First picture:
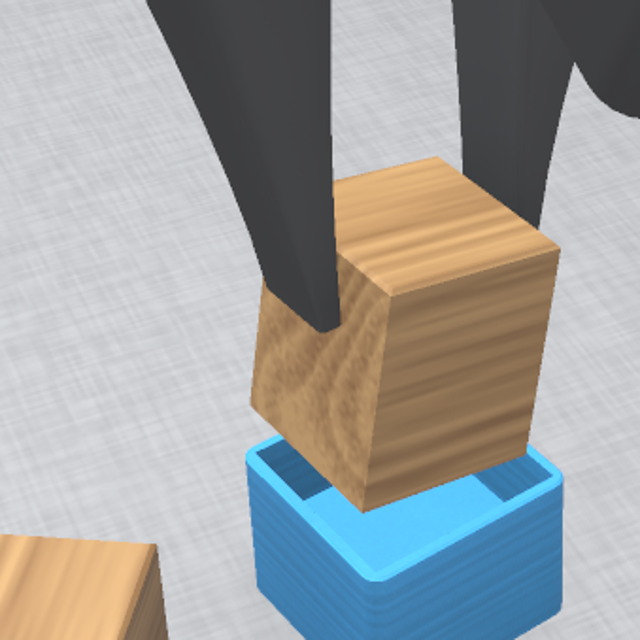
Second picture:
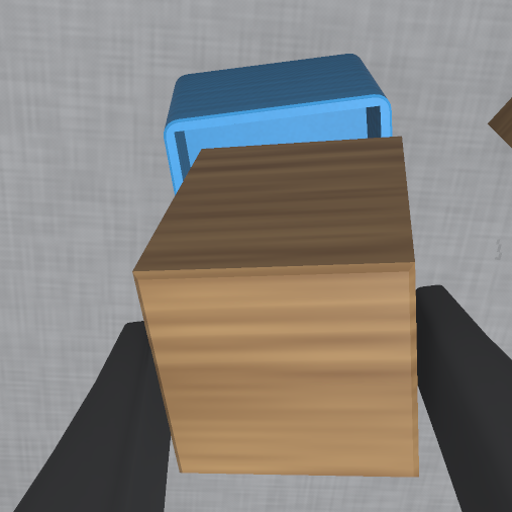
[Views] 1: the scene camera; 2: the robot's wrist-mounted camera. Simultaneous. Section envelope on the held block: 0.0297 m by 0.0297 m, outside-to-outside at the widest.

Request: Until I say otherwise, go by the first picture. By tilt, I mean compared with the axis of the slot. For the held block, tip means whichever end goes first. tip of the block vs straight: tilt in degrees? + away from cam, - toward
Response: -5°
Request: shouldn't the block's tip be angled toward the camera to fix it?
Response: no
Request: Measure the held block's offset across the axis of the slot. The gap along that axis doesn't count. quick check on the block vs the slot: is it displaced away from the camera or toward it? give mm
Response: toward the camera, 1.7 mm
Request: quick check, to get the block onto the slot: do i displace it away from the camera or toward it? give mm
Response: away from the camera, 1.7 mm
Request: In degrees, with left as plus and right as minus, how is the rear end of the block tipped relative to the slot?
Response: -9°
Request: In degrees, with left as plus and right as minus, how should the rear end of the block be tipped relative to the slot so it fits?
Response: +9°
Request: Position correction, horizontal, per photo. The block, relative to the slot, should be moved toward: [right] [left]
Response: Right
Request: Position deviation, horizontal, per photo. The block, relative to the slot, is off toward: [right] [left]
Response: Left
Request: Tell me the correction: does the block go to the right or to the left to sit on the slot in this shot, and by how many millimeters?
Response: To the right, 2.2 millimeters
